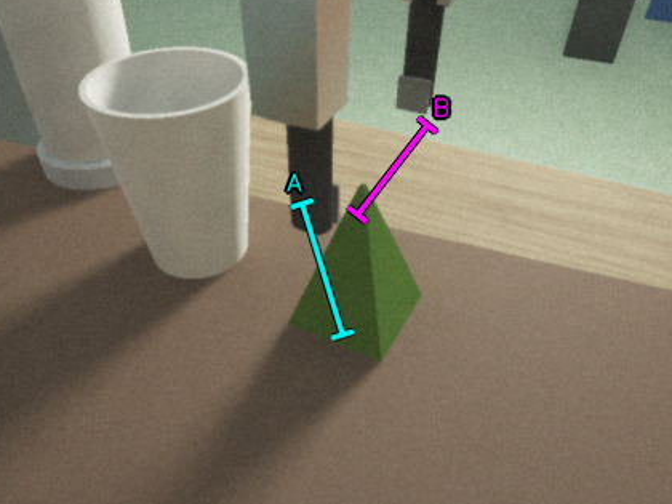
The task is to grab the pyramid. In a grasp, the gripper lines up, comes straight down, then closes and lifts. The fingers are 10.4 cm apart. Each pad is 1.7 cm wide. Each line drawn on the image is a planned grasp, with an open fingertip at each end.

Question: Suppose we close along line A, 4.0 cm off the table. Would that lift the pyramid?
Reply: No.
